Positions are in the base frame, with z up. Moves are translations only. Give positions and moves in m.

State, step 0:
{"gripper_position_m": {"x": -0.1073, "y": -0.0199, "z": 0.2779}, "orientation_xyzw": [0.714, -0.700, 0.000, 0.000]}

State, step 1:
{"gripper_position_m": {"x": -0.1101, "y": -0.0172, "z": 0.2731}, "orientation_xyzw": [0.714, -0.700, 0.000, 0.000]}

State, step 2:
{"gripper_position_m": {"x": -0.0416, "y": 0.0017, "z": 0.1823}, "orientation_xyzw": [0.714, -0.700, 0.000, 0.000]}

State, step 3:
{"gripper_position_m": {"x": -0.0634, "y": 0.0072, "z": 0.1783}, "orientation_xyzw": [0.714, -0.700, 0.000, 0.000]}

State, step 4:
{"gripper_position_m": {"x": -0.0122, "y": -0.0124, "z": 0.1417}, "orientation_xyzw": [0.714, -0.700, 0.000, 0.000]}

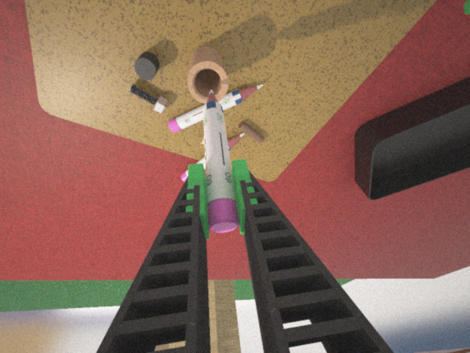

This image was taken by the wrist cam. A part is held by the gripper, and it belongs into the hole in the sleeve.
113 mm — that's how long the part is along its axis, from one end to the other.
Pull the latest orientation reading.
[0.714, -0.700, 0.000, 0.000]
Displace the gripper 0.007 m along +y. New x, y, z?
{"x": -0.0122, "y": -0.0054, "z": 0.1417}
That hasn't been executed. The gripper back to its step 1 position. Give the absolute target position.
{"x": -0.1101, "y": -0.0172, "z": 0.2731}
